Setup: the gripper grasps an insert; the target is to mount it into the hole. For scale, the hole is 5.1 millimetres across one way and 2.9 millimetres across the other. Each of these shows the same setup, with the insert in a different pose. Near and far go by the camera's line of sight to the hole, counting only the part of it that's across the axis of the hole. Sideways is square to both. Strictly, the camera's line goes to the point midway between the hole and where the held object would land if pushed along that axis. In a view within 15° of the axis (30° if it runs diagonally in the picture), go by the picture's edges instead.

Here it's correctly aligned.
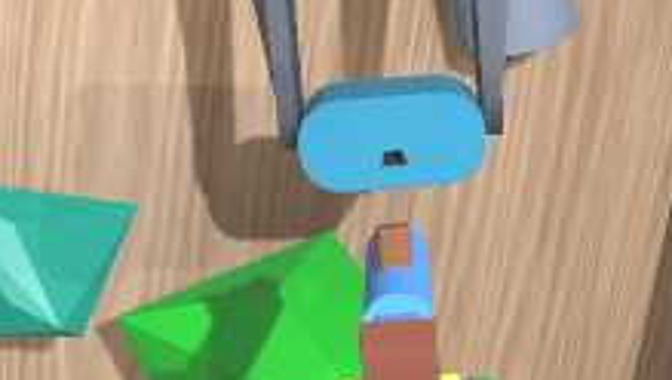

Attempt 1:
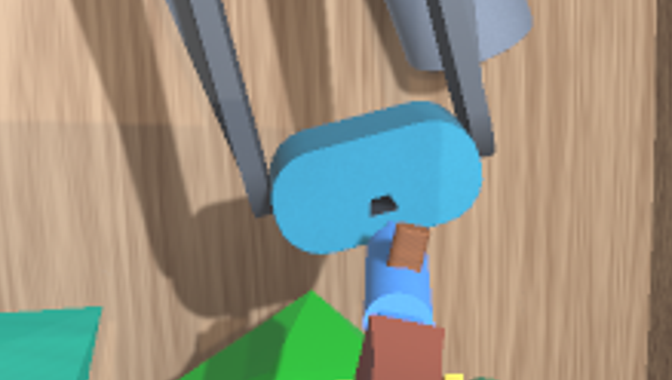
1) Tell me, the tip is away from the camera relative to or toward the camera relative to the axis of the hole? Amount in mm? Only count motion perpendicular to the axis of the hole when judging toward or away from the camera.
1.0 mm away
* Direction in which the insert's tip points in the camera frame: [0.00, -0.31, 0.95]

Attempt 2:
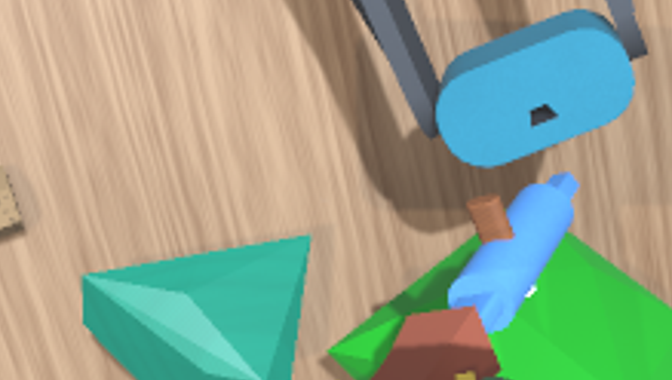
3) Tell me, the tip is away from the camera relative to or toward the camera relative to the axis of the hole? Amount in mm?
1.5 mm away
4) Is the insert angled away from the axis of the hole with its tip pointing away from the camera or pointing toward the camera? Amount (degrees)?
5° toward
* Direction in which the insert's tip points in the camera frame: [0.41, -0.44, 0.79]

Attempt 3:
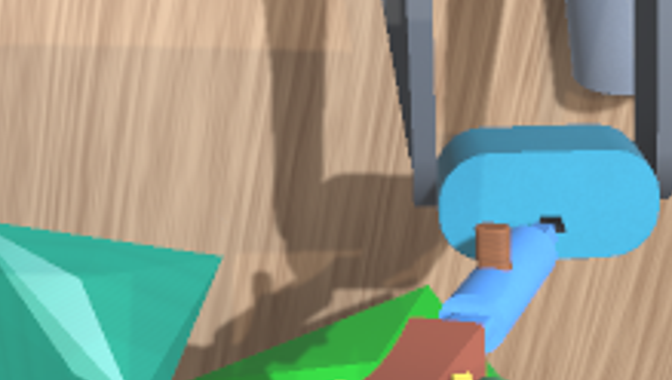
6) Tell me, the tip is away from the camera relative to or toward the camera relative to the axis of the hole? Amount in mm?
0.9 mm toward
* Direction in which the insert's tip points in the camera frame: [0.37, -0.31, 0.87]
